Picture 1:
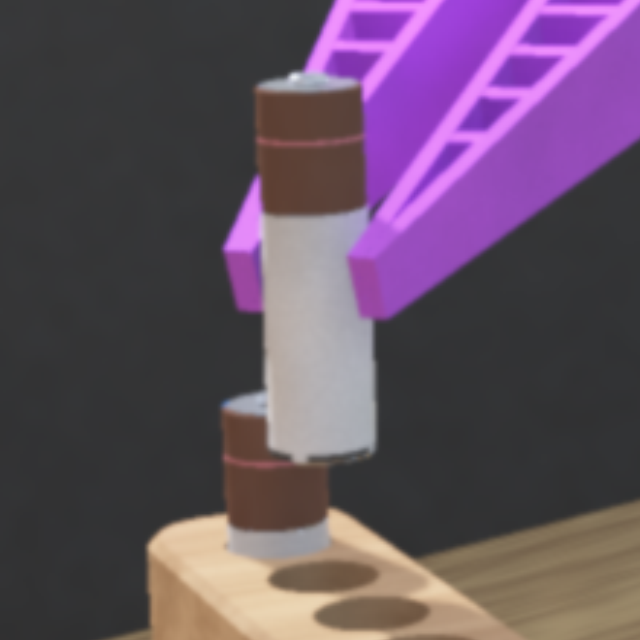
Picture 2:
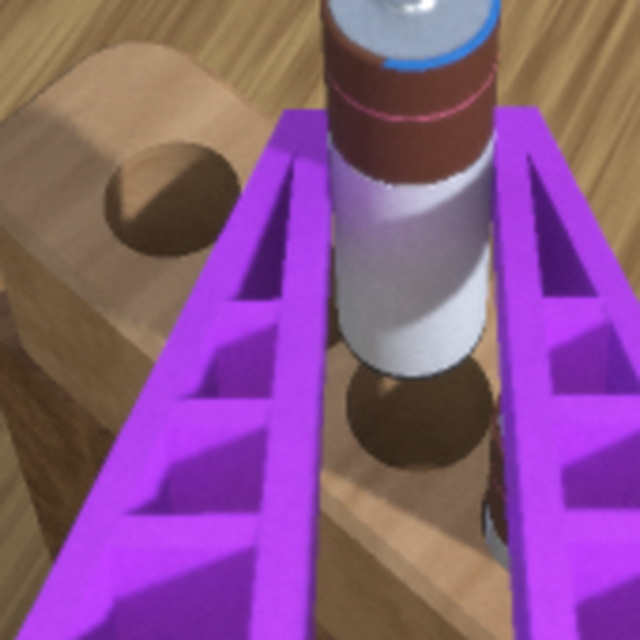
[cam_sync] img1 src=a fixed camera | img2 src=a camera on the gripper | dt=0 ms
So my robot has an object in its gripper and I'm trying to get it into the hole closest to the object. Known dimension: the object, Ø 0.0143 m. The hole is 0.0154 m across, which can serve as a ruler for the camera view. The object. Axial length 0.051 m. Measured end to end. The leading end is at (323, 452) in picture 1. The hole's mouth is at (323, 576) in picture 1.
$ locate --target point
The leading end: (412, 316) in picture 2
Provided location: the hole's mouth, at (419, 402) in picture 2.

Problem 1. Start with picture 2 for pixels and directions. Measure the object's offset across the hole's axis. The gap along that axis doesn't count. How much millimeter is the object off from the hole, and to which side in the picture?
0.7 mm to the left
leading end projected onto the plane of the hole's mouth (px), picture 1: (327, 577)
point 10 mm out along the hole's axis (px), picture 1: (320, 504)
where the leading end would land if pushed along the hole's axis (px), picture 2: (412, 401)
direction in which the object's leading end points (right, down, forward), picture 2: [-0.01, 0.66, 0.75]
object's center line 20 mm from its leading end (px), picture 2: (411, 203)
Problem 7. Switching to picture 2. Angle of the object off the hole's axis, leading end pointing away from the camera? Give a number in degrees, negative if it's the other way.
0
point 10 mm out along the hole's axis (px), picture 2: (419, 355)
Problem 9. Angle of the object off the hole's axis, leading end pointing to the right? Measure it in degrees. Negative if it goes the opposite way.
0
